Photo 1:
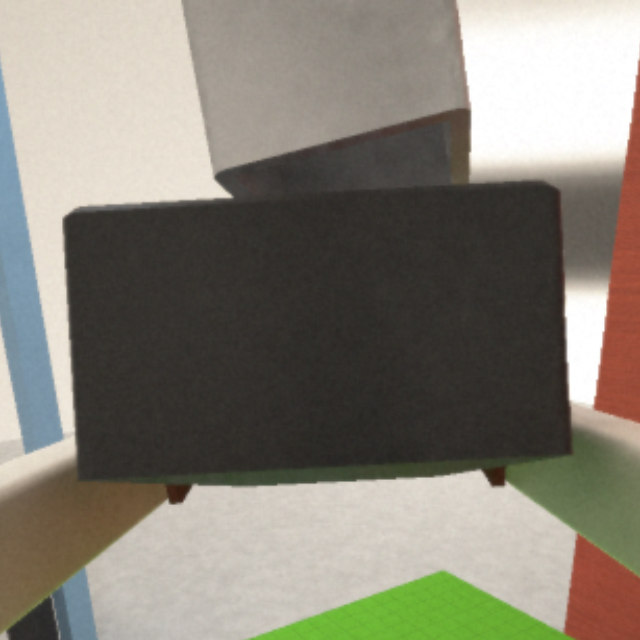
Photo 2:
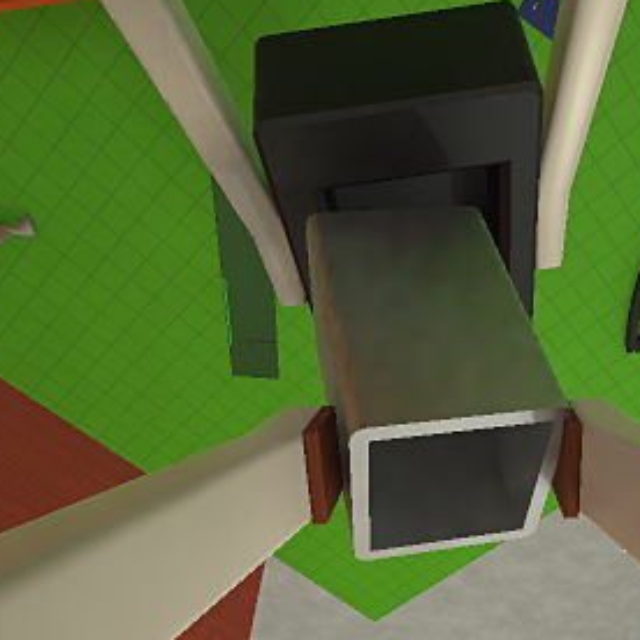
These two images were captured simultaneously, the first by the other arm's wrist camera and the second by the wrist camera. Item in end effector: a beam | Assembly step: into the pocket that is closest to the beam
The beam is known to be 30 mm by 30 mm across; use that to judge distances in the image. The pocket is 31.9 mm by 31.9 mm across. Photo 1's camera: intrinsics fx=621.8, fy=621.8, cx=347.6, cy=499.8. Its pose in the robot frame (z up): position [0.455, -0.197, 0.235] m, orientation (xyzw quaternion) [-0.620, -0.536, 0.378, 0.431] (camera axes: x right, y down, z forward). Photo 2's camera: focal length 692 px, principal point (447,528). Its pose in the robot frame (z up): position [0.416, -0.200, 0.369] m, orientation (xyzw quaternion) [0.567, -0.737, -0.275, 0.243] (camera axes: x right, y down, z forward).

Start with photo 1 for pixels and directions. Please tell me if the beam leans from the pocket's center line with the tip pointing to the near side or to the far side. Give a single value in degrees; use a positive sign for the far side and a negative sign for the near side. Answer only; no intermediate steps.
6
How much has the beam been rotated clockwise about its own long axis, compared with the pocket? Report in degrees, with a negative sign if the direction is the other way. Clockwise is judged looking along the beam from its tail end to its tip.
10
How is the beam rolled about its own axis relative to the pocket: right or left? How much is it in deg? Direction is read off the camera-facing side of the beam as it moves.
Left, 10°
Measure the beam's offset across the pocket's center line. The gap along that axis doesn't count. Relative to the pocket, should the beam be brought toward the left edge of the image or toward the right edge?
It should be brought toward the left edge.
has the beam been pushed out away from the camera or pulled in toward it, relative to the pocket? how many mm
pulled in toward the camera, 4.6 mm
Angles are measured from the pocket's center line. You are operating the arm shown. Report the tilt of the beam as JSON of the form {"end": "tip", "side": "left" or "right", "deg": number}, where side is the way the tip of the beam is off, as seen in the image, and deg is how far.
{"end": "tip", "side": "right", "deg": 7}
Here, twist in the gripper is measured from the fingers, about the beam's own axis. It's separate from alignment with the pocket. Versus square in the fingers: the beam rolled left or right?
Left
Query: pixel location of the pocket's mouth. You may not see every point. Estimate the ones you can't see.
(318,292)
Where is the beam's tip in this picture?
(356,187)
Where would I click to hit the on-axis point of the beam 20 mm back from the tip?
(331,26)
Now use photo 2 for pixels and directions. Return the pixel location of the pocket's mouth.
(421,256)
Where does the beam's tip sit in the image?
(393,287)
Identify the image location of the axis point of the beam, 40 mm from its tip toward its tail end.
(442,447)
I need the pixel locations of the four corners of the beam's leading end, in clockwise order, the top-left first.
(304,213), (482,205), (464,345), (317,358)
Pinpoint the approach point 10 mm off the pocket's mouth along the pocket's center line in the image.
(427,293)
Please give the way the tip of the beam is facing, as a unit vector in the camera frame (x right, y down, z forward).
[-0.23, -0.80, 0.55]
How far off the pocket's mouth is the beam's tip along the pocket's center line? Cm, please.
1.21 cm
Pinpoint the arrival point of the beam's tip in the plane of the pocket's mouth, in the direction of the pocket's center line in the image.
(388,242)
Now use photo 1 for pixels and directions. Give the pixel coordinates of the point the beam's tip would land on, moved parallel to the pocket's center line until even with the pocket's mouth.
(361,278)
